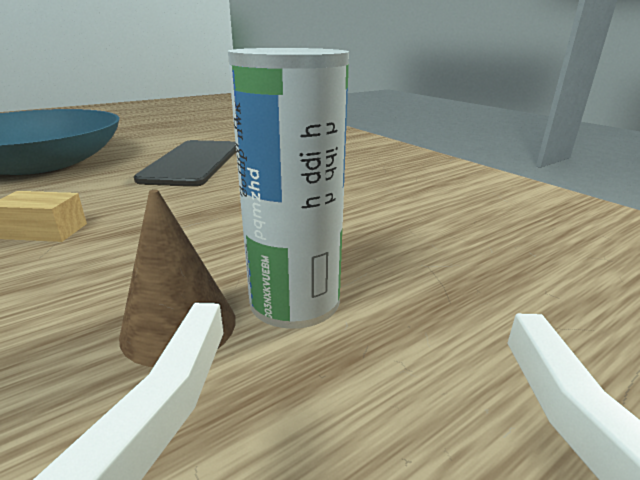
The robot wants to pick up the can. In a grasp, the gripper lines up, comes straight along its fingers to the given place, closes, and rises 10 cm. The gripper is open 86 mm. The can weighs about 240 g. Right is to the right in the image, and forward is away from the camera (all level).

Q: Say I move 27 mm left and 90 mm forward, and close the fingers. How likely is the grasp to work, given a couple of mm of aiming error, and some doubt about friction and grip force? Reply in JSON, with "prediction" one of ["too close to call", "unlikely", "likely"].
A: {"prediction": "too close to call"}
